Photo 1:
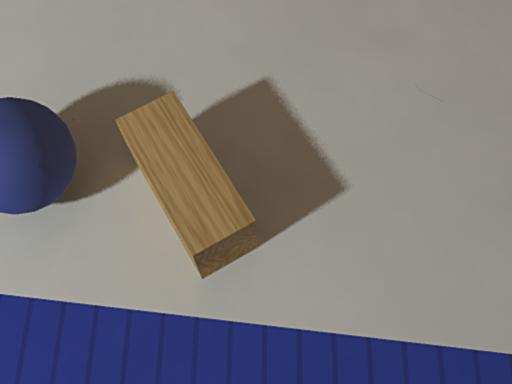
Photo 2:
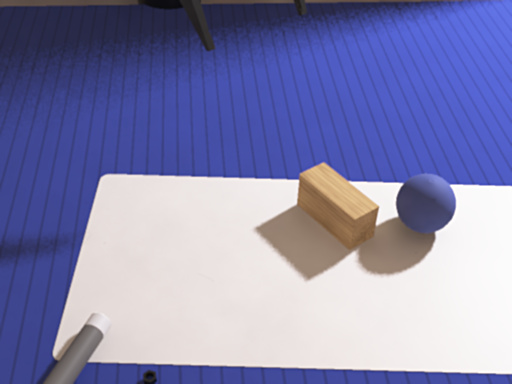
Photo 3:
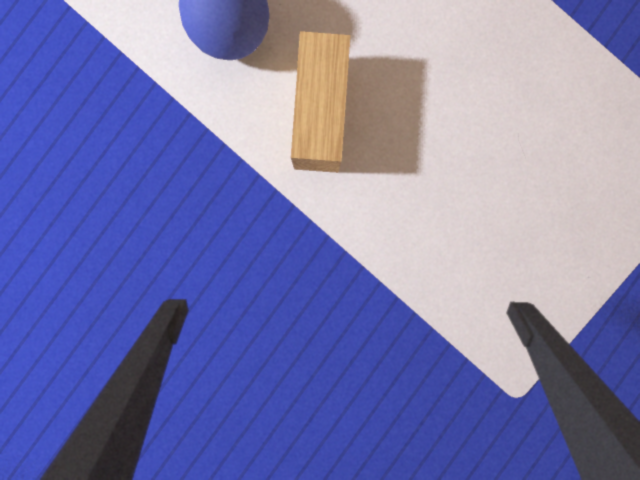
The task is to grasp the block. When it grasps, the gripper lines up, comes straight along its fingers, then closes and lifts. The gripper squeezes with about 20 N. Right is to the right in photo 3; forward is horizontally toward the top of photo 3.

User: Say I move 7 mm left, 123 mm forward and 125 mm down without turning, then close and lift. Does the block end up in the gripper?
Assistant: Yes

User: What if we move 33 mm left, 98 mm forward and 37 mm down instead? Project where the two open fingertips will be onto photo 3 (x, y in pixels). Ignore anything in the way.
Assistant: [133, 45] and [381, 48]

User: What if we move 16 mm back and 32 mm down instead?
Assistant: [213, 335] and [470, 337]

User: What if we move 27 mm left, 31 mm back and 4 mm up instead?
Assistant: [92, 411] and [424, 413]

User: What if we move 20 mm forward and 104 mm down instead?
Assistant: [245, 241] and [422, 243]
